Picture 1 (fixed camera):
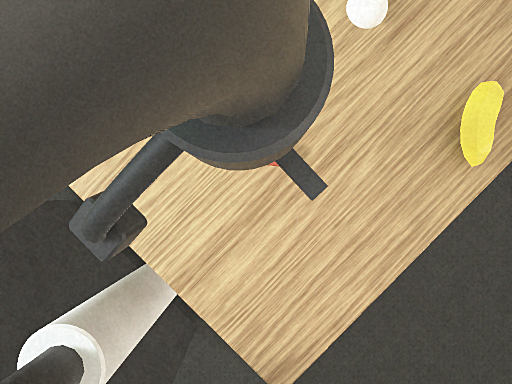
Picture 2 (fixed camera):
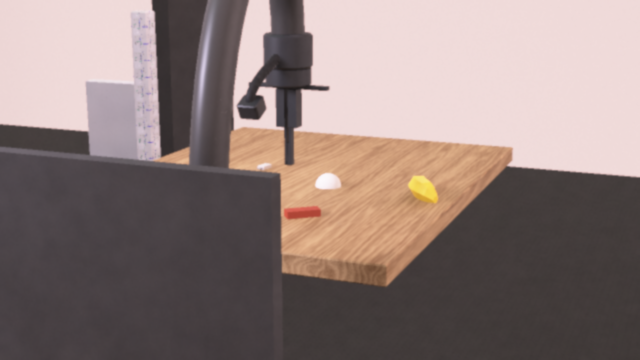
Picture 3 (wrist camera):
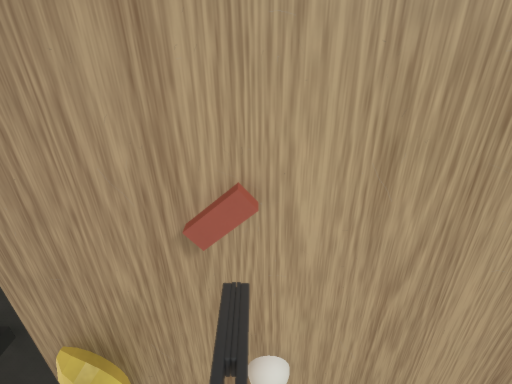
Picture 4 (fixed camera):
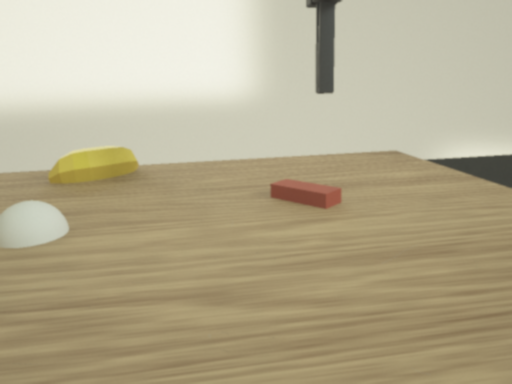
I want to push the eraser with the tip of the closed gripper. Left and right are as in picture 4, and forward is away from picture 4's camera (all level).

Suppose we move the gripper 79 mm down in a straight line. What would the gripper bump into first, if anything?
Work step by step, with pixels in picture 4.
Path of the gripper's tip: [324, 93] to [323, 202]
Height above the table: 81 mm to 2 mm
After 70 mm, a finger hits the eraser at [330, 190].
Answer: The eraser
